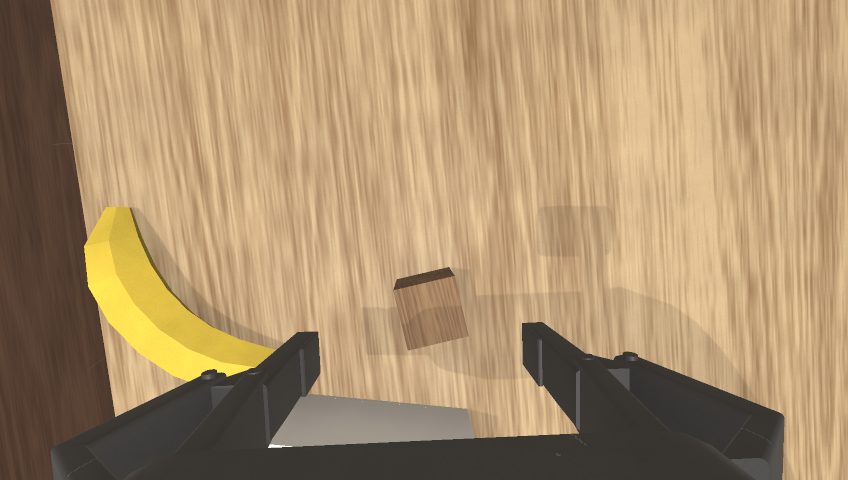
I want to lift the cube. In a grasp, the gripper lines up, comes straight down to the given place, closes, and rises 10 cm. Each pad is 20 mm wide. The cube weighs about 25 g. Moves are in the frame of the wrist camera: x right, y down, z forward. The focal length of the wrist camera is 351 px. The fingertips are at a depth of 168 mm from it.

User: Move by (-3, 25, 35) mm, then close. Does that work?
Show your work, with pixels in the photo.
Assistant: Open fingertips: (333, 376) and (500, 369)
Their height above the table: 26 mm
Way in: clear.
Between the pads: nothing. They close 7 mm to the side of it.
Answer: No

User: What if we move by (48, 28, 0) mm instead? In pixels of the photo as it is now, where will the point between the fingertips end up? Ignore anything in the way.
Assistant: (522, 405)

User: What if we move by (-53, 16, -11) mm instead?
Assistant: (304, 391)

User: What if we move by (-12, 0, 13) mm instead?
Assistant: (397, 340)

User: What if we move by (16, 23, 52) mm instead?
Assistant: (447, 359)

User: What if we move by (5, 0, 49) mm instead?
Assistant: (430, 323)

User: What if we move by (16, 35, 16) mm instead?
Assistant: (451, 406)

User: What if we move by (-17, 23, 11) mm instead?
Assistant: (389, 385)
